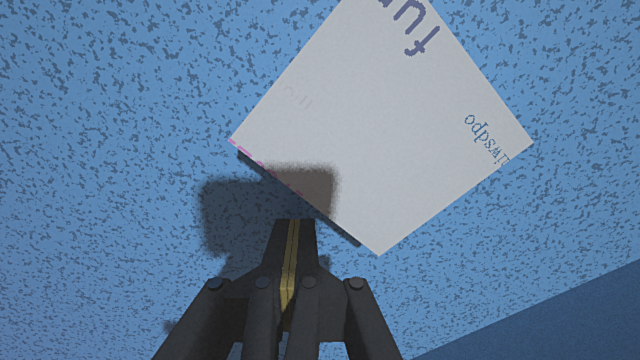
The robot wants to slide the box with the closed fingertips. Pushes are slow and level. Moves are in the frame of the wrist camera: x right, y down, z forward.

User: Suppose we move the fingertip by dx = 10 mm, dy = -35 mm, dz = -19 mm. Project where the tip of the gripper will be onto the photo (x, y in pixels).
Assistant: (316, 160)

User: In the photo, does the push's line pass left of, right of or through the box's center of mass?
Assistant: Left of it

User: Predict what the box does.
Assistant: It slides, and turns clockwise by about 10° (seen from above).

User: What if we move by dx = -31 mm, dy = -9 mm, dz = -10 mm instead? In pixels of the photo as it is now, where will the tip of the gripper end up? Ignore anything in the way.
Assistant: (221, 221)
